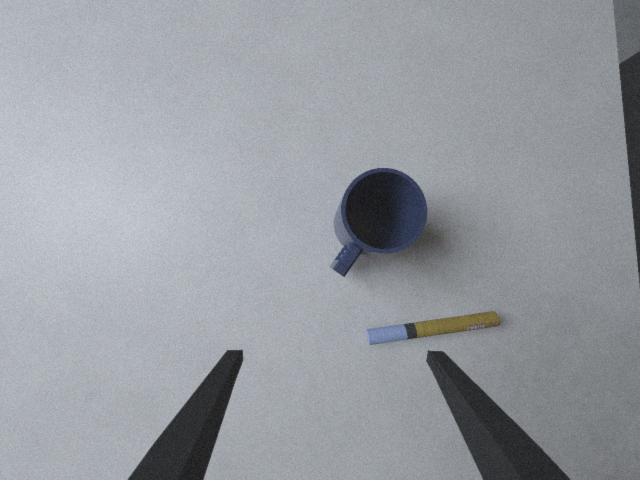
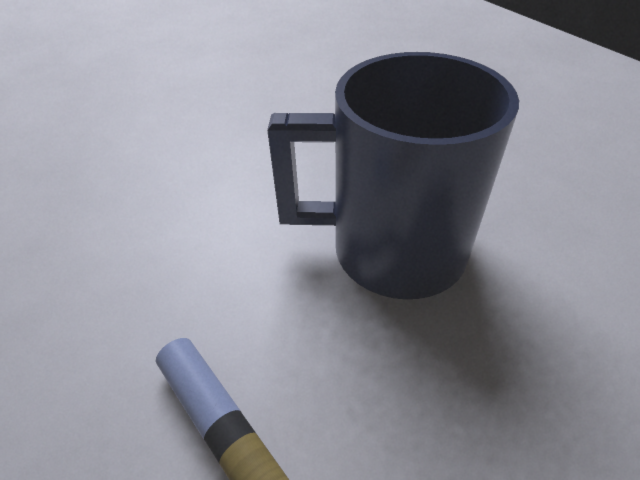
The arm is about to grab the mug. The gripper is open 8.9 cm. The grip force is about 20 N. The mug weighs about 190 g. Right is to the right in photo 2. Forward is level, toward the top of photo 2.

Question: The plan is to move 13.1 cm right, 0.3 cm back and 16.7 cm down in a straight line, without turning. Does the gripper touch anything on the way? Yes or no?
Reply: Yes
